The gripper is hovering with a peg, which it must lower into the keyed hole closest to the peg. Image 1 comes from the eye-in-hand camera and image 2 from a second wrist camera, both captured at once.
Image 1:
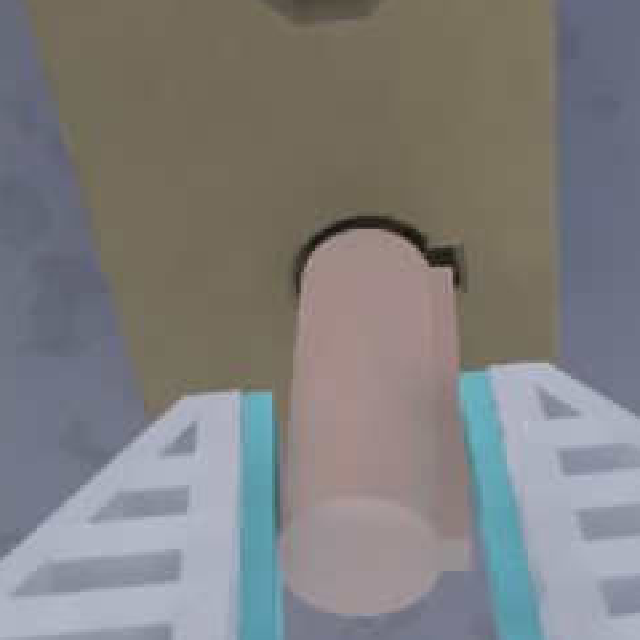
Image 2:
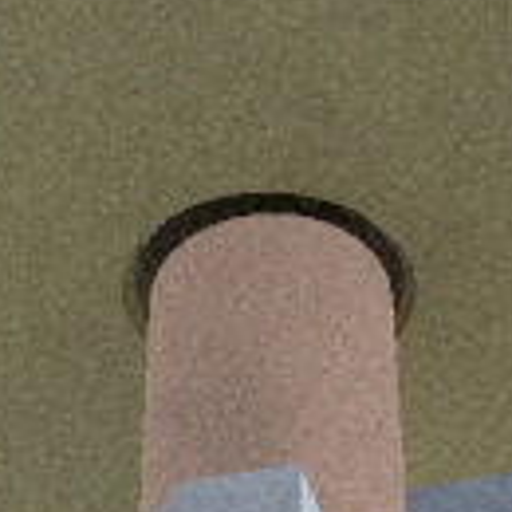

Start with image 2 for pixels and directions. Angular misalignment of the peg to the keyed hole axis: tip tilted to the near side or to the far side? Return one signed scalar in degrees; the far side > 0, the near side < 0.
5

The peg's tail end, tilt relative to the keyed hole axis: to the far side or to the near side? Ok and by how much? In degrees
Near side, 5°

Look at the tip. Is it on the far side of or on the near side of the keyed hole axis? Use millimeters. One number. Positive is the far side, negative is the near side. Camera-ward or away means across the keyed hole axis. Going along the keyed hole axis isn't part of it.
0

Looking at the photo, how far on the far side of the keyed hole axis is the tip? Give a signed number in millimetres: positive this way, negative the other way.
0
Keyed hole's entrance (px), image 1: x=367, y=281
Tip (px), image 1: x=367, y=284
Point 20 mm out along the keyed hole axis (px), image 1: x=384, y=445
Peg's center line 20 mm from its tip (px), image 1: x=362, y=441
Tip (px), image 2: x=271, y=304
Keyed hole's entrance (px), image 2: x=269, y=292
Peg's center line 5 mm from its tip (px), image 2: x=272, y=397
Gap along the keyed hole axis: 1 mm
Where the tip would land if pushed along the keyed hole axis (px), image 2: x=271, y=292
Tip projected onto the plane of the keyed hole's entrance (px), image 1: x=366, y=280

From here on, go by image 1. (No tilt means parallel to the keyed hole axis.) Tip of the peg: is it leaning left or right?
Right.

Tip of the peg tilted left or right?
Right
